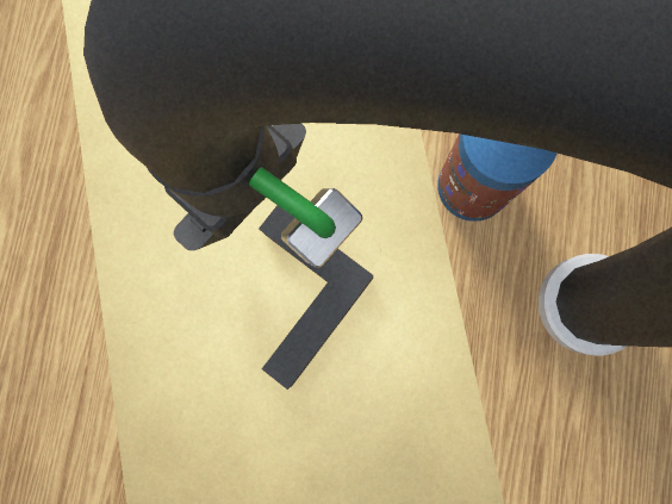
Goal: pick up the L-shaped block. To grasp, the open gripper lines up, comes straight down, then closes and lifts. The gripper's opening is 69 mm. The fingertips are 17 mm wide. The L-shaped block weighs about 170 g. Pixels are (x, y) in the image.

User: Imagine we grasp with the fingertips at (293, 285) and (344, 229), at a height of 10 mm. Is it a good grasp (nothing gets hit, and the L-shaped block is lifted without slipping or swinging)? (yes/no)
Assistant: yes
